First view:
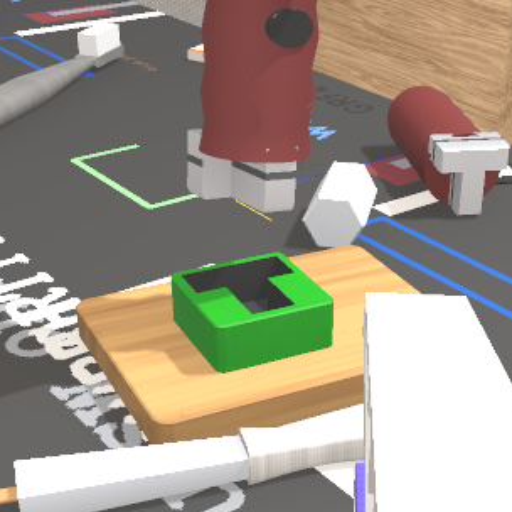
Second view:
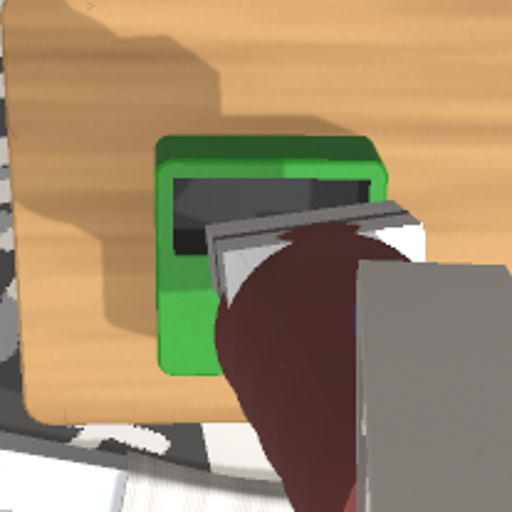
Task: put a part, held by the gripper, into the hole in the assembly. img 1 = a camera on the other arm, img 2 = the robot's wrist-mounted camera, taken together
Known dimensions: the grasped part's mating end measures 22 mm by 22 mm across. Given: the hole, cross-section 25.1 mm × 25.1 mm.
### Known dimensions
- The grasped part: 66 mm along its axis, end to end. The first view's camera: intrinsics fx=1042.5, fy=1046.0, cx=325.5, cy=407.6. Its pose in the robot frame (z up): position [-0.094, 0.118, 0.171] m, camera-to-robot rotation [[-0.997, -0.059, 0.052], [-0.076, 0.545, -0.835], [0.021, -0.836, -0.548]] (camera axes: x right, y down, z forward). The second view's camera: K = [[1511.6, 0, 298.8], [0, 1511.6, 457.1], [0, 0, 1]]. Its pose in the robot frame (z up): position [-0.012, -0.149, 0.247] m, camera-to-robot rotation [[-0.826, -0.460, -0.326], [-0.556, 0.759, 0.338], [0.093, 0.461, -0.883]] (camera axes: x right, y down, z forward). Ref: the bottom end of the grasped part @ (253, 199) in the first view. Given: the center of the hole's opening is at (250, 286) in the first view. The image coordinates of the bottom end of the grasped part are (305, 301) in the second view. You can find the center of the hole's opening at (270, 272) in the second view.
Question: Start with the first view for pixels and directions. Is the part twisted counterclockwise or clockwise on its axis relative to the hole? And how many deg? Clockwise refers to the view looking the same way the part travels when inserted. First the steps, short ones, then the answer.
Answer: Across its tip, its midline runs from (212, 203) to (292, 196)
Matched to the hole, that would run from (210, 202) to (294, 197)
So it's rolled about 6° counterclockwise
=> 6 degrees counterclockwise
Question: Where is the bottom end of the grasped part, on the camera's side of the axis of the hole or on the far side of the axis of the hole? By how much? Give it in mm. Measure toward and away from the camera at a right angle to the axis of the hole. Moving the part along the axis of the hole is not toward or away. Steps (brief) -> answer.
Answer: The first view: tip at (253, 199), hole at (250, 286)
The second view: tip at (305, 301), hole at (270, 272)
Let g be the gap along the axis, d the offset away from the first view's camera, and s the offset to the right in the first view
s ≈ 0.9 mm
In the first view it looks 19.4 mm out along the axis: 0.89 g + 0.45 d = 19.4
In the second view it looks 4.3 mm out along the axis: 0.36 g - 0.75 d + 0.56 s = 4.3
Solving: g = 19.6 mm, d = 4.3 mm
=> 4.3 mm to the far side
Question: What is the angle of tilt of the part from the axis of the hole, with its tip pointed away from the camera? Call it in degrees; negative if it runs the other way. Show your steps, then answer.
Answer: Tip at (253, 199)
30 mm back along its center line: (259, 60)
If it were straight, that would be at (250, 64)
The difference has a component of 5.4 px away from the camera
At about 1.29 px/mm, that's 5.4 / 1.29 = 4.2 mm
Its tail end leans asin(4.2 / 30) = 8° that way, so its tip points towards the camera
=> -8
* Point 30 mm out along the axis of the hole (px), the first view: (248, 161)
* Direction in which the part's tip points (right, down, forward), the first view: [-0.07, 0.90, 0.42]
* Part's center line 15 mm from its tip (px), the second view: (334, 338)
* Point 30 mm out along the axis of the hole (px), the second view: (290, 365)
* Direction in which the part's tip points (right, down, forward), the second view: [-0.21, -0.36, 0.91]
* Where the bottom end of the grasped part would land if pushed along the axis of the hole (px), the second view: (291, 245)
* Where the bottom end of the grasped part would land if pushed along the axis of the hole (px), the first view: (254, 278)
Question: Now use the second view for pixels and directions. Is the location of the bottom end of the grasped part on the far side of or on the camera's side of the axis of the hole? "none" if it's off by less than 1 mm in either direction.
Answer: Camera's side
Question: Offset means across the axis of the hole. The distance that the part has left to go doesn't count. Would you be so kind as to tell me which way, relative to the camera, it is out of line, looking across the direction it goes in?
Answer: Toward the camera
